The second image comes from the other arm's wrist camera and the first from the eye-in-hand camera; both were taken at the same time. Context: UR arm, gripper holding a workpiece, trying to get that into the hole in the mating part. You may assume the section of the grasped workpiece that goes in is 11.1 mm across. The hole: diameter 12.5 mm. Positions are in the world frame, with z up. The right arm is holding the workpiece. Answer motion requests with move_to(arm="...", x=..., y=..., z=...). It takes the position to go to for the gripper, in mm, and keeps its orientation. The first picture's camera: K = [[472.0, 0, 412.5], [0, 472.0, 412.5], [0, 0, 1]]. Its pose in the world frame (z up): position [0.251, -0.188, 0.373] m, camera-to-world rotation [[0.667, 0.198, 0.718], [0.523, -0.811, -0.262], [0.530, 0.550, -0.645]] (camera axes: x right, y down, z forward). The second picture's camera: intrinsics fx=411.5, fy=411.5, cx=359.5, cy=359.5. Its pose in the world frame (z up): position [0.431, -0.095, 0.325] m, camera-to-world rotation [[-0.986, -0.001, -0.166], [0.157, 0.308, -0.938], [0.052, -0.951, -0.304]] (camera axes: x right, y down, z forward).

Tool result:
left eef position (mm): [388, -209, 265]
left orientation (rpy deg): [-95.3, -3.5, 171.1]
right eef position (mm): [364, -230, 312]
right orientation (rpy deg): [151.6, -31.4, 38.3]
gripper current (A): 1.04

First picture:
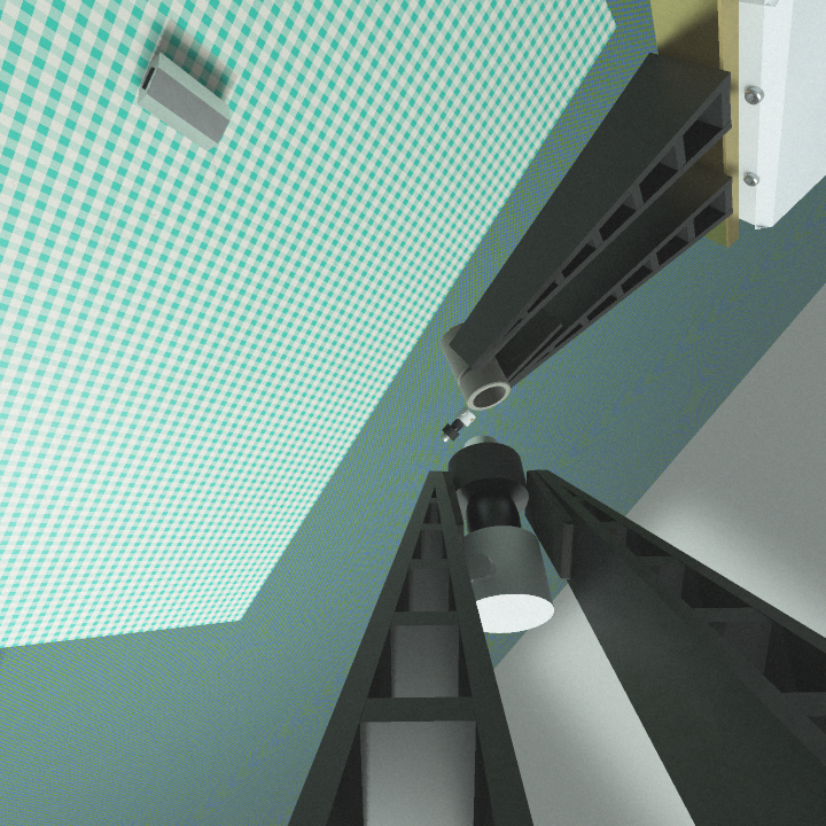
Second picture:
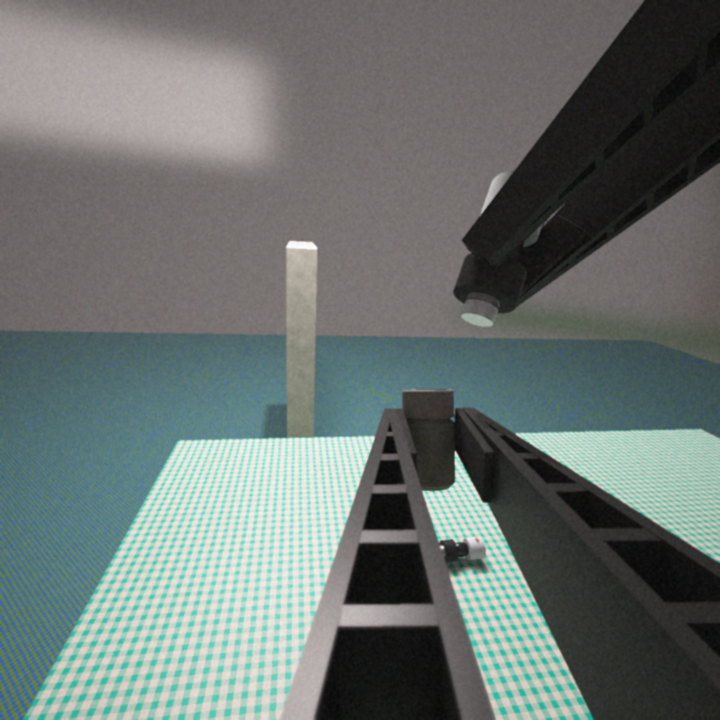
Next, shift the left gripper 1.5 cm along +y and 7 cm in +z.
move_to(arm="left", x=388, y=-194, z=335)
